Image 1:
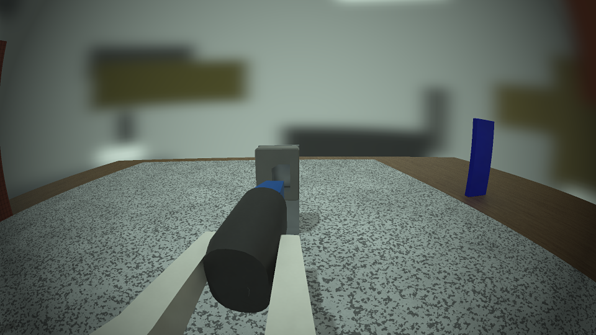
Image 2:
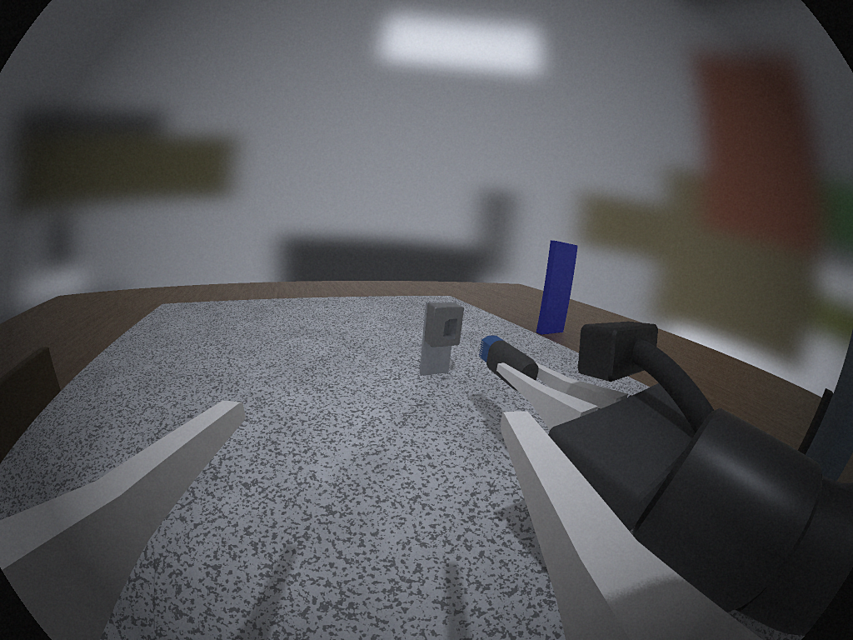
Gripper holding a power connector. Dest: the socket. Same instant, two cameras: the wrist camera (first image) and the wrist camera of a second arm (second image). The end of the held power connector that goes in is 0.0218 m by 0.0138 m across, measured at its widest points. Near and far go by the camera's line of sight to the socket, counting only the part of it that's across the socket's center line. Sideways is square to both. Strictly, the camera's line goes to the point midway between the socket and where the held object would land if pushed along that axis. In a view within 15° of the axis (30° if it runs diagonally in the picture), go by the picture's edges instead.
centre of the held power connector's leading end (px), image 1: [270, 202]
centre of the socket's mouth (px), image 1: [280, 178]
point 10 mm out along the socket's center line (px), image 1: [279, 181]
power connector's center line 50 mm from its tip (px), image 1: [243, 267]
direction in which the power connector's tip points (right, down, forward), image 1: [0.04, -0.23, 0.97]
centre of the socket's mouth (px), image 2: [450, 329]
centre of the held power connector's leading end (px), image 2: [486, 347]
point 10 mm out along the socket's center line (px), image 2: [454, 332]
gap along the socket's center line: 6.7 cm
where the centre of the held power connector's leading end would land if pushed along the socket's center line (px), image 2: [450, 324]
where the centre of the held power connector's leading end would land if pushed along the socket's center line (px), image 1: [280, 171]

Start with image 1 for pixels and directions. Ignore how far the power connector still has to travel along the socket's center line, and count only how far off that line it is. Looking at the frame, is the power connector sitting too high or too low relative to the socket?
Too high

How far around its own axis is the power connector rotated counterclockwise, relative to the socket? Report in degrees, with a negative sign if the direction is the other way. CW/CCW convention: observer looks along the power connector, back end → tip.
0

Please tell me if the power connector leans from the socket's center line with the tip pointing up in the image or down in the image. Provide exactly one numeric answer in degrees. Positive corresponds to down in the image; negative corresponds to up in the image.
-1

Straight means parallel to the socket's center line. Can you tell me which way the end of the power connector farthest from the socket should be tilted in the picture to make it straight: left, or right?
Right

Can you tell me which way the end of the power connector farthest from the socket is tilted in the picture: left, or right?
Left

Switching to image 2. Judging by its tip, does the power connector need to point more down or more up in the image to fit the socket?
down

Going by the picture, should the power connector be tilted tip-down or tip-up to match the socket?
tip-down

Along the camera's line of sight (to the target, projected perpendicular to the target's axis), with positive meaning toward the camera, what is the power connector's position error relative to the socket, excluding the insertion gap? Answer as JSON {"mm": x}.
{"mm": 3}

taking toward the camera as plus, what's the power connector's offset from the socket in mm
+3 mm
